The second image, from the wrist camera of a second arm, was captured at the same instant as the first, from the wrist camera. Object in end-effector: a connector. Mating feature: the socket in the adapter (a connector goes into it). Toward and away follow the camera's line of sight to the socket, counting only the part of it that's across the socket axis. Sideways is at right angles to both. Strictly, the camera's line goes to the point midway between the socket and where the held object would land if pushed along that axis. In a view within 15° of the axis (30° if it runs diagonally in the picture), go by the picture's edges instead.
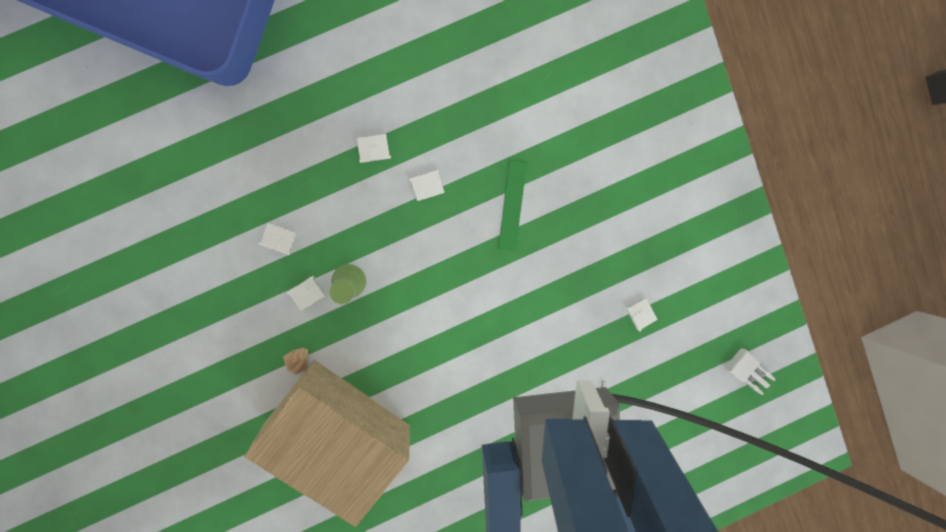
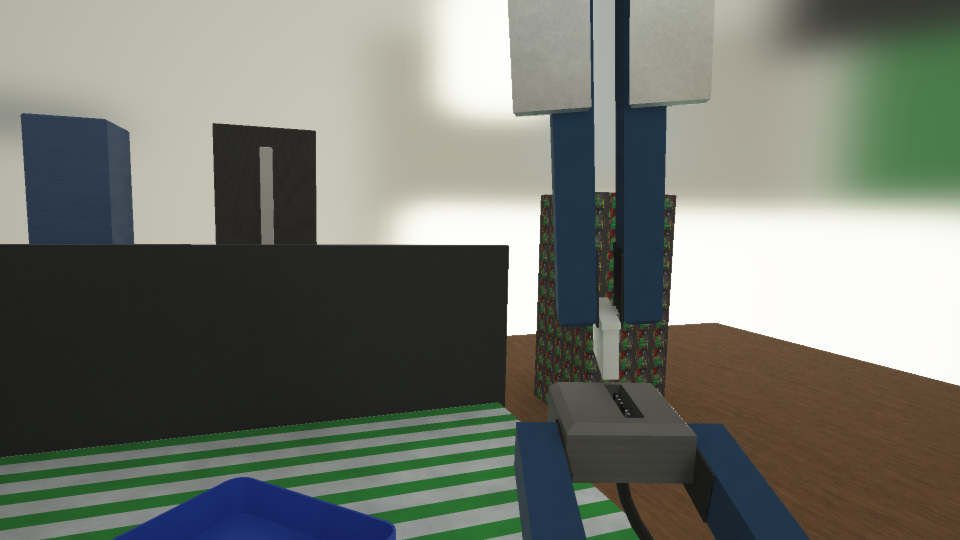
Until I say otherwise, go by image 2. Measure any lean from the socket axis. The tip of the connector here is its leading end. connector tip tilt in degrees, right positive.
3
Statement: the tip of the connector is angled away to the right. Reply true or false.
true
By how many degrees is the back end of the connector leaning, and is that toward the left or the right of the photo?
3°, toward the left.
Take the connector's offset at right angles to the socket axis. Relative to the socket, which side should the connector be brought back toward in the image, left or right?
Right
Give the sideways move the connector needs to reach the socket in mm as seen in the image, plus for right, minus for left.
+5.9 mm
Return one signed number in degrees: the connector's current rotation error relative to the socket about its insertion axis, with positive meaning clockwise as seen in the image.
5
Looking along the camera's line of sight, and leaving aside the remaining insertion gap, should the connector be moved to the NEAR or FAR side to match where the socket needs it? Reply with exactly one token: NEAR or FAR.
NEAR
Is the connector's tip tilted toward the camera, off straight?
No.
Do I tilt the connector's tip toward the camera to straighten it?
Yes.
